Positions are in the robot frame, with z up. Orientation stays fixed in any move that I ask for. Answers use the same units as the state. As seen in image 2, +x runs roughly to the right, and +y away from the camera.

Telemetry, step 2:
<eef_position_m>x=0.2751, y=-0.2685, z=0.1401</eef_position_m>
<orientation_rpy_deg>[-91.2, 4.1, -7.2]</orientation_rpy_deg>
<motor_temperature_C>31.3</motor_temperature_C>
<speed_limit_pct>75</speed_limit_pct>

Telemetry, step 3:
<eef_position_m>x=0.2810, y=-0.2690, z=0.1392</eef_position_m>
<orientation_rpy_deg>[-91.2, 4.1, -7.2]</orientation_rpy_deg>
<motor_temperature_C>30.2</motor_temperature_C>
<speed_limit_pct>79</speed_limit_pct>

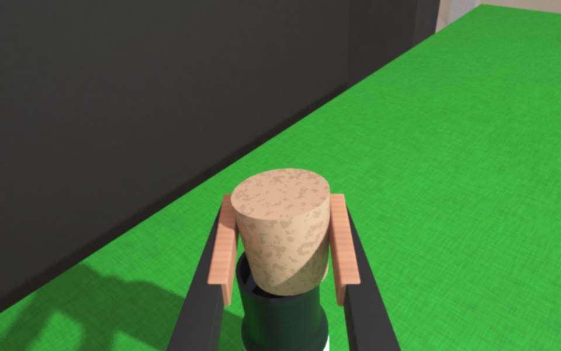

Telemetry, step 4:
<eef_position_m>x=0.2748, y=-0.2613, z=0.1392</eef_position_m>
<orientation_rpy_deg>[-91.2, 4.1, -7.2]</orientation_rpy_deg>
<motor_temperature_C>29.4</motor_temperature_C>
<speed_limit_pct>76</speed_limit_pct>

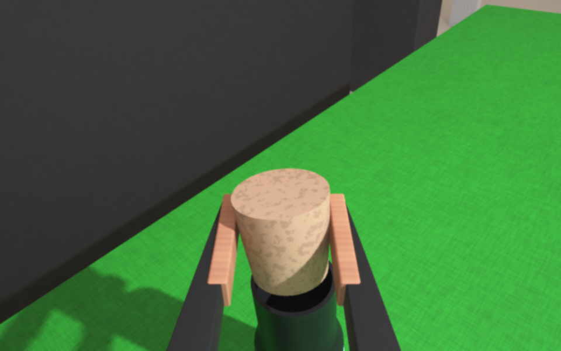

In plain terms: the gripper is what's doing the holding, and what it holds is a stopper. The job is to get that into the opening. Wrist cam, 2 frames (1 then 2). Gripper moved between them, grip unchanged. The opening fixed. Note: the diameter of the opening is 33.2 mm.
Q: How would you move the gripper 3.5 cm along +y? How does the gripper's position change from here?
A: x=0.0000, y=0.0350, z=0.0000

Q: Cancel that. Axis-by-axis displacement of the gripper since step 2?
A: x=-0.0003, y=0.0072, z=-0.0009

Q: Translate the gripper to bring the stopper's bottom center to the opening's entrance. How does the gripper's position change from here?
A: x=0.0015, y=0.0078, z=-0.0166
